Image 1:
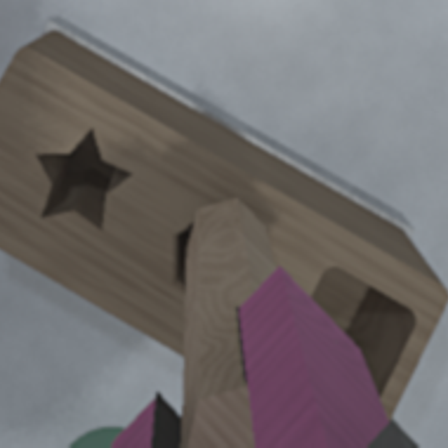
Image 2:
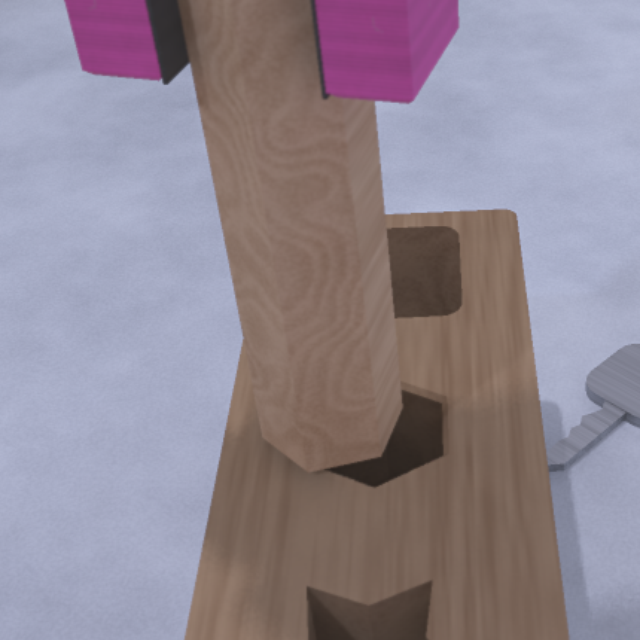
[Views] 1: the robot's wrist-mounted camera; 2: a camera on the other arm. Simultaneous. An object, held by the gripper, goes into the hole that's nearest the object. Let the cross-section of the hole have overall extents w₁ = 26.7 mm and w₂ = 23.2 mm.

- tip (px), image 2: (333, 422)
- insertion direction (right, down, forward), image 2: [0.03, 0.80, 0.60]
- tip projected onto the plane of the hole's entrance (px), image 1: (226, 236)
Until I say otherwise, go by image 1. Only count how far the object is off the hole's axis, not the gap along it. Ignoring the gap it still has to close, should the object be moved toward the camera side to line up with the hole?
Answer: No
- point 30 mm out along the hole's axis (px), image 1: (217, 313)
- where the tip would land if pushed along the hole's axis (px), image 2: (334, 429)
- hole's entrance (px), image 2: (376, 427)
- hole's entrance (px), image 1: (214, 258)
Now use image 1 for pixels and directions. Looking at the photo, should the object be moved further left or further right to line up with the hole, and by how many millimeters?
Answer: Further left, 4.1 mm
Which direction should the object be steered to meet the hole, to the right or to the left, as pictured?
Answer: It should be steered to the left.
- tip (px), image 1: (226, 238)
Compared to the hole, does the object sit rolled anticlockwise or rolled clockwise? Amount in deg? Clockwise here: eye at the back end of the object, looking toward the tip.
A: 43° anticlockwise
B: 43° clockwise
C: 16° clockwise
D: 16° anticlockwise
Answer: C
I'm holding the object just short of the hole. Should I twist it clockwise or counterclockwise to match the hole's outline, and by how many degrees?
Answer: Counterclockwise, 16 degrees.
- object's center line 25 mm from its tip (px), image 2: (317, 308)
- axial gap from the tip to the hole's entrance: 1.8 mm
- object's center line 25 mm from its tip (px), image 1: (231, 281)
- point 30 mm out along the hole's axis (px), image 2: (361, 290)
